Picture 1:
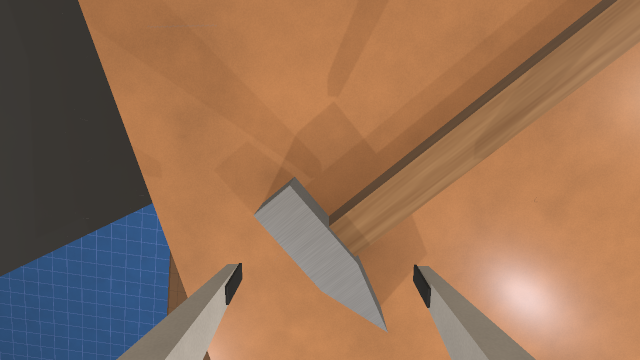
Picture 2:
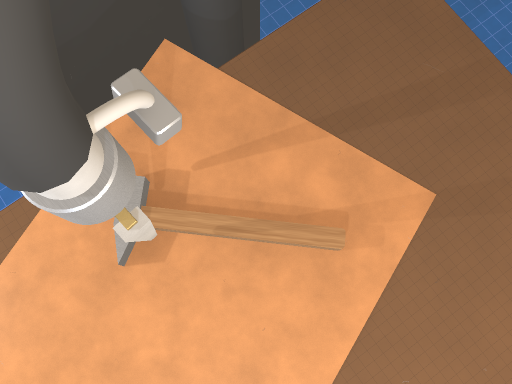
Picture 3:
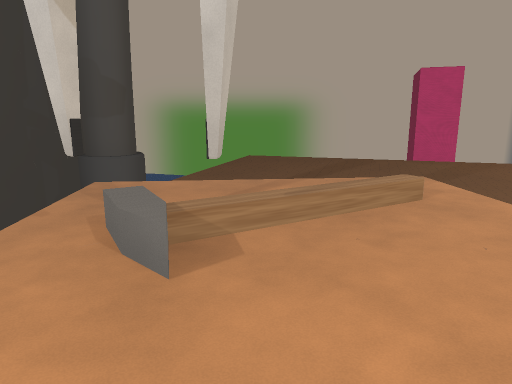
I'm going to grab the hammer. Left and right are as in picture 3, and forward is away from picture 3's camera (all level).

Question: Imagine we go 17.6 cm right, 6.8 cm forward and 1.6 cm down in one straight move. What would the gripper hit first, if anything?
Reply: Nothing
